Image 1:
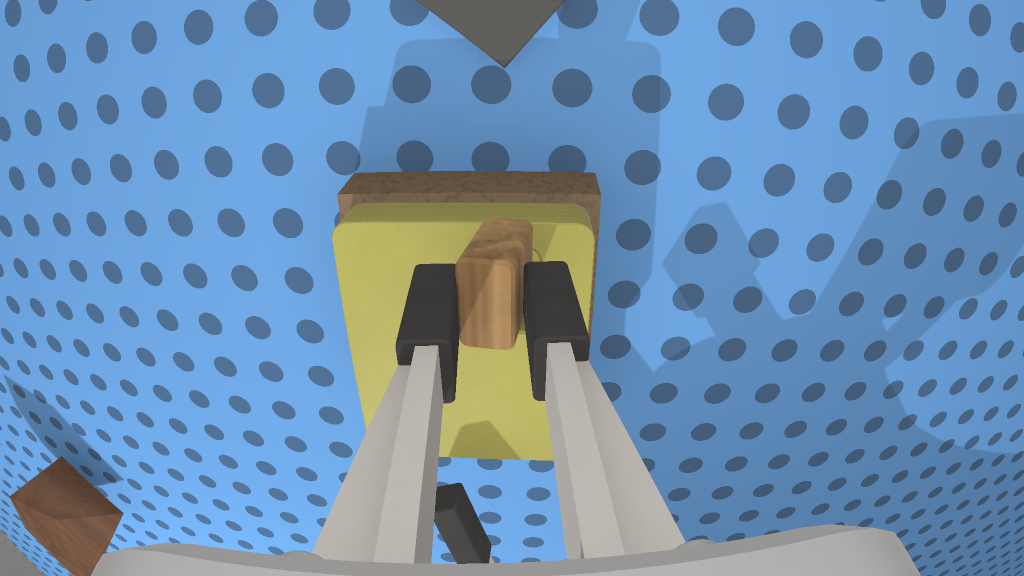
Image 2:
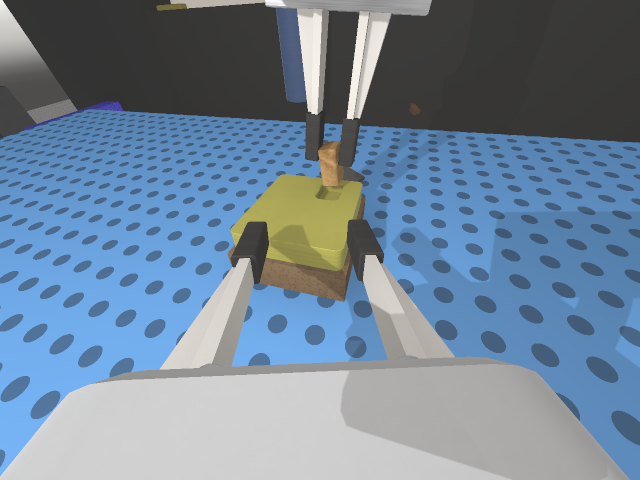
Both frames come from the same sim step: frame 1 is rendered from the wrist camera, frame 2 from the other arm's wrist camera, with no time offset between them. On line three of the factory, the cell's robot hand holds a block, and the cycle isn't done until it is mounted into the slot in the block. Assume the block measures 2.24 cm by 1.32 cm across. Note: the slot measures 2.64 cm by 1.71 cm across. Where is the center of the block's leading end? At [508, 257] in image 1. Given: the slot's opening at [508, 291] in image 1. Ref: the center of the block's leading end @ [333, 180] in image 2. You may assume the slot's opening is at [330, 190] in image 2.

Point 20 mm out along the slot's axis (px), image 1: [504, 329]
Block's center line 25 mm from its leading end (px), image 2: [330, 149]
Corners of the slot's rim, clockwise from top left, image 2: [323, 182], [344, 184], [337, 200], [314, 197]
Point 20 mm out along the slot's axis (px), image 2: [330, 166]
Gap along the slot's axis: 2.7 mm
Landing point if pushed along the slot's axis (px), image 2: [333, 183]
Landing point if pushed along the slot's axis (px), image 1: [508, 253]
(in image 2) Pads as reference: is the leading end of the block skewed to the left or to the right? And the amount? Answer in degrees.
Right, 12°
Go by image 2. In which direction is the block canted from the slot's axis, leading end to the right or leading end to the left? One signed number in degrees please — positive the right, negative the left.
7
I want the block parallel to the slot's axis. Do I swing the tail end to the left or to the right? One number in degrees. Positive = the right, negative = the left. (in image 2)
7
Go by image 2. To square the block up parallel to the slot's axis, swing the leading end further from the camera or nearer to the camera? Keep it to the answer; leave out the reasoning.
Further
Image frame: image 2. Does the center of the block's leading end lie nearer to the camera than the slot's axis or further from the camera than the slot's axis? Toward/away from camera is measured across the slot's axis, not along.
Further
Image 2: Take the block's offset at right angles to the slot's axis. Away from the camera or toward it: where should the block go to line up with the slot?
Toward it
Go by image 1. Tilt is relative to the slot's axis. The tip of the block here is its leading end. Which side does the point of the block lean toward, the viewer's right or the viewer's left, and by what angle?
The viewer's right, 8°
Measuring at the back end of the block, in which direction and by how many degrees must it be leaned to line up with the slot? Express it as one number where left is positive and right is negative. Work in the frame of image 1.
-8°
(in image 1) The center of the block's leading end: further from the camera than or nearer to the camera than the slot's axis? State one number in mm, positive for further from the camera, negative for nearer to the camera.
-11.7
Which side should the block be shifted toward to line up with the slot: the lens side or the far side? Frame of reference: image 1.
the far side
